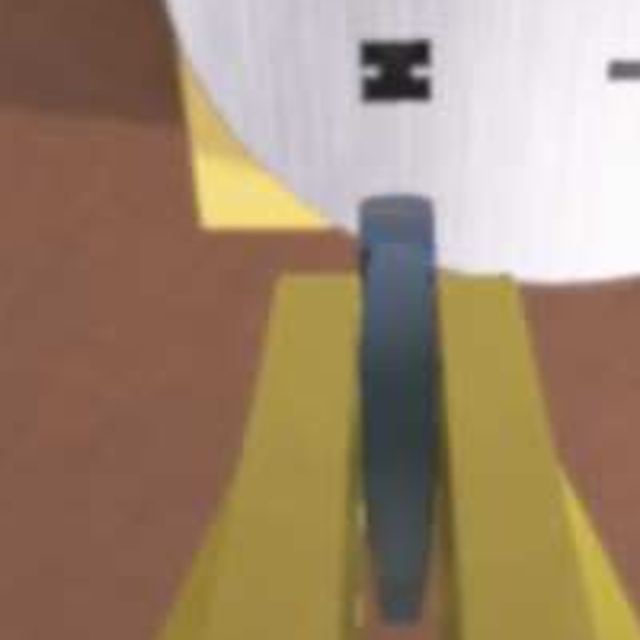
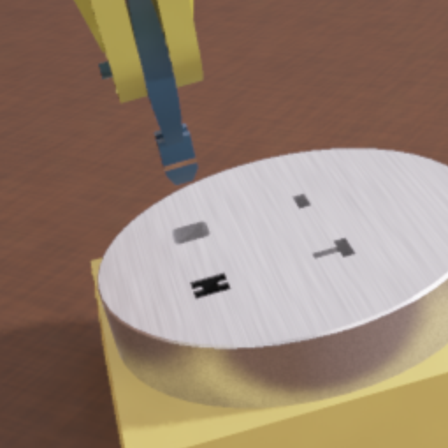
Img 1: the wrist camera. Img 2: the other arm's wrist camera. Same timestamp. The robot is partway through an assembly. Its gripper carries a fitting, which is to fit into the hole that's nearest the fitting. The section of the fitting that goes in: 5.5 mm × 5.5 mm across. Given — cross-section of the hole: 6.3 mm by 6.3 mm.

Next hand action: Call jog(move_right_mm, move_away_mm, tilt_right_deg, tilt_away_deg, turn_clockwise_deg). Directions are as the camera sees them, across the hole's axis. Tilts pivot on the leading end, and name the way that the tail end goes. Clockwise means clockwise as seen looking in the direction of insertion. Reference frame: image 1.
jog(0.1, -0.3, 0, 0, 0)
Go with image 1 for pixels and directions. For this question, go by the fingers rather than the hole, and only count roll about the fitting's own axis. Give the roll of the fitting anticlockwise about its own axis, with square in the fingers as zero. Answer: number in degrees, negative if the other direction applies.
0
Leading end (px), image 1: (396, 210)
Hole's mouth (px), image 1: (395, 71)
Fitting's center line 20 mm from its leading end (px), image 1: (398, 400)
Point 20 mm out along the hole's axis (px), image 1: (397, 199)
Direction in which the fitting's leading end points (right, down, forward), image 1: [-0.04, -0.59, 0.81]
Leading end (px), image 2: (183, 179)
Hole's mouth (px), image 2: (210, 285)
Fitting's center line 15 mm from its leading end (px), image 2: (161, 93)
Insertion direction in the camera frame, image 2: [0.20, 0.75, 0.63]
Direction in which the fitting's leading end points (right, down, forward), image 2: [0.20, 0.75, 0.63]
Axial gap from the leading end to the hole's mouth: 21.0 mm
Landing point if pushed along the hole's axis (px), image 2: (210, 286)
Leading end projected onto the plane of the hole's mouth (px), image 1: (395, 74)
